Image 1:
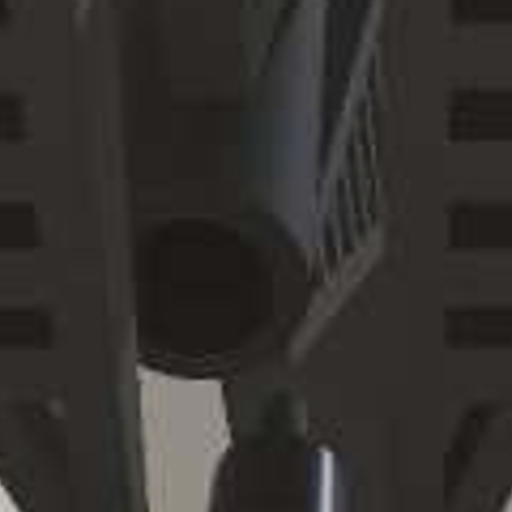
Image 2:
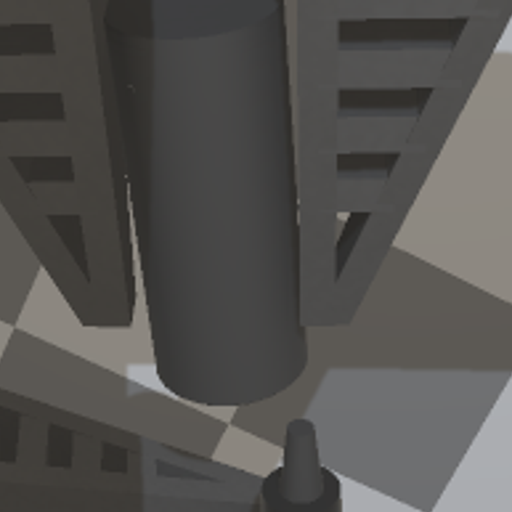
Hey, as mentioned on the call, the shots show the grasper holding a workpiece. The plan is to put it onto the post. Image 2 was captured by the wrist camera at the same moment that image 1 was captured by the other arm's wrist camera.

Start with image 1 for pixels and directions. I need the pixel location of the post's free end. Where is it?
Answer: (284, 409)
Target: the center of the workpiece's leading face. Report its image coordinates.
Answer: (194, 289)
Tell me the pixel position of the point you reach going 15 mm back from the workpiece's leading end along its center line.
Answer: (212, 125)
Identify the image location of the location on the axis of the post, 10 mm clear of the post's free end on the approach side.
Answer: (293, 300)
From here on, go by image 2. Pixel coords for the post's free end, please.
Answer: (300, 427)
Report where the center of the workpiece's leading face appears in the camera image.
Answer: (232, 362)
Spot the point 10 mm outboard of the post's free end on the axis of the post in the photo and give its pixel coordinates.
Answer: (299, 319)
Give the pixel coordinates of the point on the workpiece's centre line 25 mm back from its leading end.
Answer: (198, 55)
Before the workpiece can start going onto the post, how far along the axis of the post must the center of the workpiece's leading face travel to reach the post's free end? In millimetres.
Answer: 3.3 mm
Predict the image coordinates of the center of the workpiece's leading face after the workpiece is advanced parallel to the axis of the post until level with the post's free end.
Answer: (233, 395)
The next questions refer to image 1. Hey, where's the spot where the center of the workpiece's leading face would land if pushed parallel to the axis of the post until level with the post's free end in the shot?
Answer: (189, 325)
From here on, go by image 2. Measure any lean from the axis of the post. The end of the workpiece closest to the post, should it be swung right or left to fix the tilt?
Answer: It should be swung left.
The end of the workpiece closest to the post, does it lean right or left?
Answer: It leans right.
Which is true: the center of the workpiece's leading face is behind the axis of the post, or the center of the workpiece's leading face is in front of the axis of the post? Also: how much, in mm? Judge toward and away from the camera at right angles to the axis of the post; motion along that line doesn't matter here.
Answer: behind, 4.3 mm
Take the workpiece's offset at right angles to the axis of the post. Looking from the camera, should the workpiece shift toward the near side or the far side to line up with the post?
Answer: Near side
